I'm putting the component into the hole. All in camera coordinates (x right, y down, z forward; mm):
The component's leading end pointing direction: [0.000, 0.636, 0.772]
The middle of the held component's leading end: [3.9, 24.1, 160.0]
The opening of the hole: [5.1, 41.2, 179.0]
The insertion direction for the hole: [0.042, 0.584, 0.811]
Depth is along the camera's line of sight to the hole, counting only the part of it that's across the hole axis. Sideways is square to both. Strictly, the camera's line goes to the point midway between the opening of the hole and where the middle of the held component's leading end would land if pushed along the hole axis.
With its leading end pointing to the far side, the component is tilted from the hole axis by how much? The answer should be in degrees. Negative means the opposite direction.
-4
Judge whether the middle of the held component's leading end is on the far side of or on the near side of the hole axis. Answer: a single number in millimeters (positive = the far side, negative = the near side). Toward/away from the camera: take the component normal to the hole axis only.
2.8
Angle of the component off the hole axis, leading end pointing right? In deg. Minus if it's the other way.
-2
